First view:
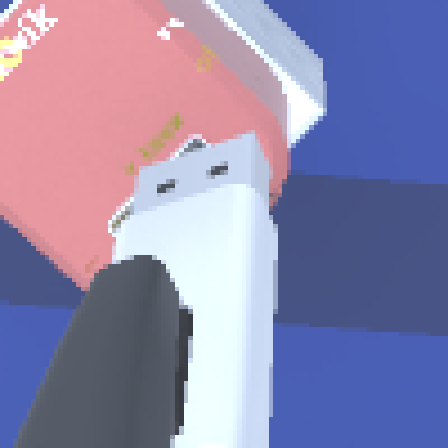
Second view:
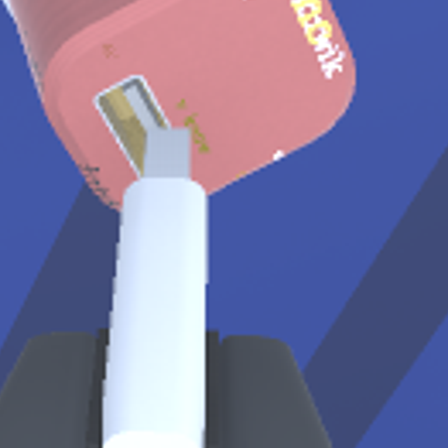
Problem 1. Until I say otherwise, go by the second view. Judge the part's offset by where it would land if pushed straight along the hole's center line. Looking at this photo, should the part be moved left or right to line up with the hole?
It should be moved left.

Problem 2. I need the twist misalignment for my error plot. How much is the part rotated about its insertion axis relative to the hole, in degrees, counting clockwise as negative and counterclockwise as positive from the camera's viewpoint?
-25.1°

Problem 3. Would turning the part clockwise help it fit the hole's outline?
No.

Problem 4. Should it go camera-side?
Yes.

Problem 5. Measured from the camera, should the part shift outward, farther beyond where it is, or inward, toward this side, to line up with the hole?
Inward

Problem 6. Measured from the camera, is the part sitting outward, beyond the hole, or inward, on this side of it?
Outward

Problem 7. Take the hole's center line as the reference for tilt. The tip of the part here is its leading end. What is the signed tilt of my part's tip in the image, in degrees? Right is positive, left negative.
12.1°

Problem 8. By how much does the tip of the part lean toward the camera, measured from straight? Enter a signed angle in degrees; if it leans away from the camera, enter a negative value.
-11.1°

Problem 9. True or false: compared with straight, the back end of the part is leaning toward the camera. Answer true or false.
true
